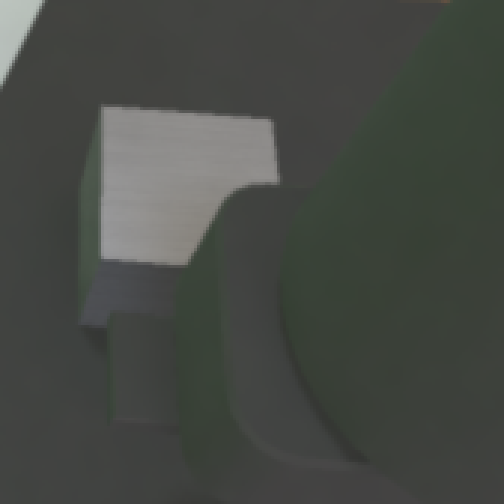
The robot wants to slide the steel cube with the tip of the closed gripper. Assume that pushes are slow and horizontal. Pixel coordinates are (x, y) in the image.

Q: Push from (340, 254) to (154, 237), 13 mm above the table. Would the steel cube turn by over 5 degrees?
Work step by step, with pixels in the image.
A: In the image, it goes mostly left.
The center of mass is at (171, 225). Projected to the push's height, it's at (165, 238).
The push's line passes through the center of mass.
Pushing left, through the center of mass, slides it with almost no turn.
Answer: No
